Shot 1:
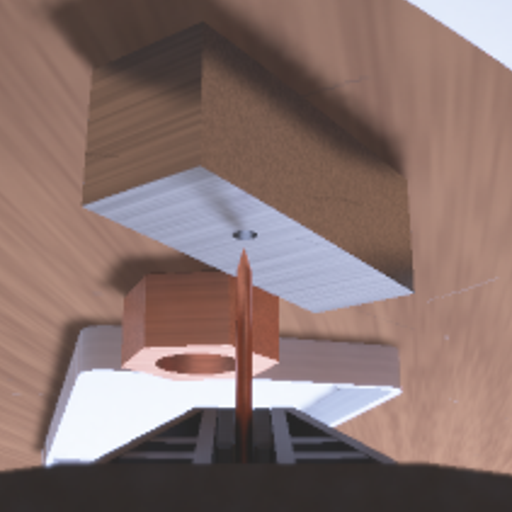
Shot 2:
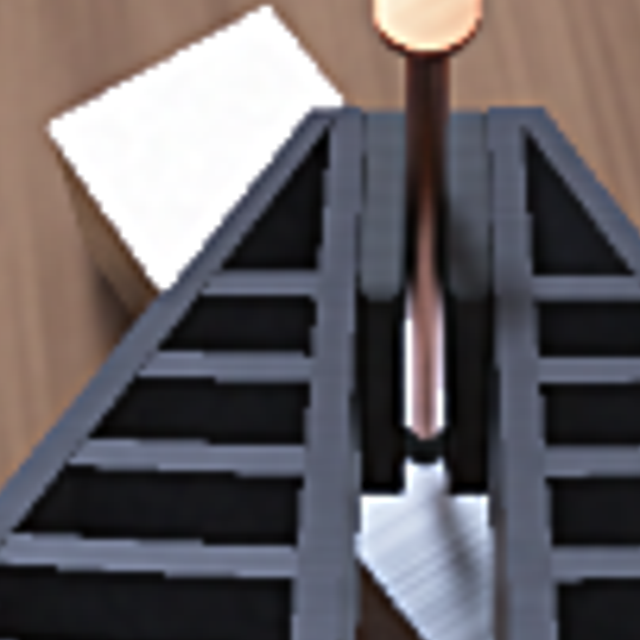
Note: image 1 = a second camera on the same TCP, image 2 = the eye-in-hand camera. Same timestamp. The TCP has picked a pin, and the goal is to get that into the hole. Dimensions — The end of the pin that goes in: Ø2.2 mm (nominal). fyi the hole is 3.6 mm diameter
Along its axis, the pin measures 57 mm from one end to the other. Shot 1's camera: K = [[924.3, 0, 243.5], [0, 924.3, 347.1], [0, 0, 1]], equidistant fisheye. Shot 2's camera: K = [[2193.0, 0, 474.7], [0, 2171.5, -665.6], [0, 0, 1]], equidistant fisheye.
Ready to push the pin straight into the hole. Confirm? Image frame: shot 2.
Yes. It's lined up and straight, so guide it straight in.
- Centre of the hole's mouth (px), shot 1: x=244, y=235
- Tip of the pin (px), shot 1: x=244, y=249
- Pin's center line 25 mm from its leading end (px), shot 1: x=244, y=430
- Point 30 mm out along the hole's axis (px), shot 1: x=244, y=452
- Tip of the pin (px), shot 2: x=424, y=437
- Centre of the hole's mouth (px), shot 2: x=423, y=443
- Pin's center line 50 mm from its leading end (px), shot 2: x=426, y=79
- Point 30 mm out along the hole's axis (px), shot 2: x=424, y=263
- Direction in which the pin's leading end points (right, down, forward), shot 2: [-0.02, 0.76, 0.65]
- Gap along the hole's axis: 2 mm
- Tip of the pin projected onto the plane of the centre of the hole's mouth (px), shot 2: x=424, y=449
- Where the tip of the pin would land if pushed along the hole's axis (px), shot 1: x=244, y=234
